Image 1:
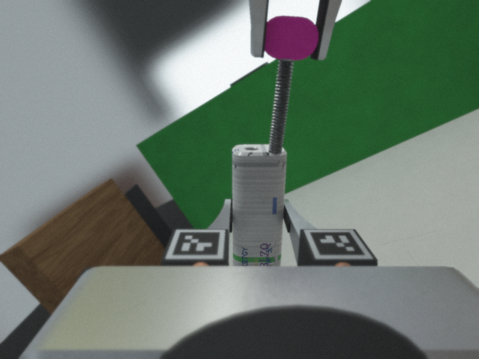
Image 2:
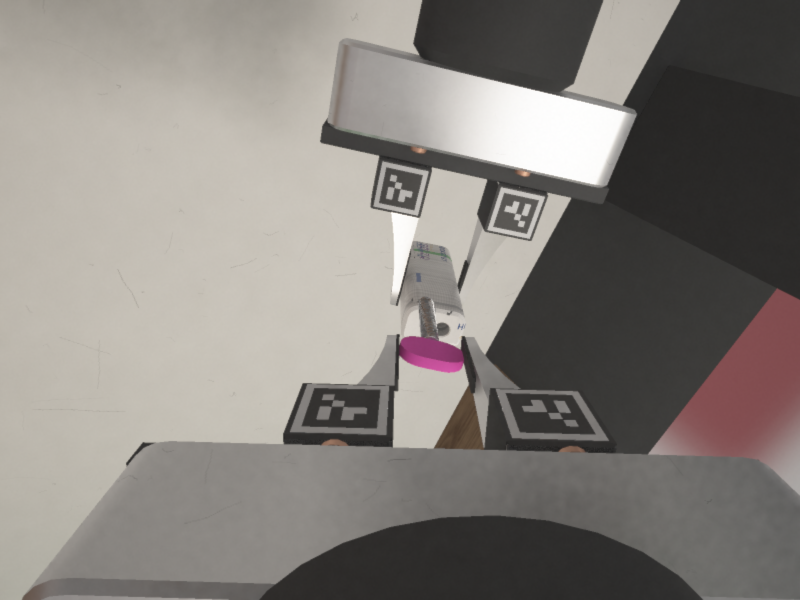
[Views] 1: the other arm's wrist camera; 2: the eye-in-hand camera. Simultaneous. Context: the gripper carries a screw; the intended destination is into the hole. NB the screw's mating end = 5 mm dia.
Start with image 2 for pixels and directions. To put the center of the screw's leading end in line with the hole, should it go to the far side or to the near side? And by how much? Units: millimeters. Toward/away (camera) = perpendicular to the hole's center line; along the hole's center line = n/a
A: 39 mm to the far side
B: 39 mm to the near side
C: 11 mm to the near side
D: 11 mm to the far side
D

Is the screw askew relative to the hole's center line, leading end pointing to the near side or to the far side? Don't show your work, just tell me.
Far side

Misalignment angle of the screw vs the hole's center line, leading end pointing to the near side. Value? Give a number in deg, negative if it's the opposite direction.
-10

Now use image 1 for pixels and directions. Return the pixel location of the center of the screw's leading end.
[274, 152]

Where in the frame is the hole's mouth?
[251, 148]

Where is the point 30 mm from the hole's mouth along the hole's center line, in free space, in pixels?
[253, 65]

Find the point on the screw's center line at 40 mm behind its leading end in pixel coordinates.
[290, 27]

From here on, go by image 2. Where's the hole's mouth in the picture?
[441, 329]

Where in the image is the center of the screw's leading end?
[425, 303]

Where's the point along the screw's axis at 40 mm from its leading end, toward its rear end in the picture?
[432, 359]

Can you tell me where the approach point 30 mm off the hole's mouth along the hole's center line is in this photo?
[450, 388]

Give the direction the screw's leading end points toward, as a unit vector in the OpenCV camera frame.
[0.01, -0.33, 0.94]

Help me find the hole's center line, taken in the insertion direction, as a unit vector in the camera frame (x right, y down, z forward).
[0.00, -0.50, 0.87]

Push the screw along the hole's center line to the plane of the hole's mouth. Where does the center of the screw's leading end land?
[425, 302]

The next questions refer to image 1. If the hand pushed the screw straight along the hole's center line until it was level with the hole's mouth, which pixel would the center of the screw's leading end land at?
[274, 154]

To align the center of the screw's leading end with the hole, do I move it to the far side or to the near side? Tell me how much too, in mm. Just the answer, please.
Far side, 8 mm

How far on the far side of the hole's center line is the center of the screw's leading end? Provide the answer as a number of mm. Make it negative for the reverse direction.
-8
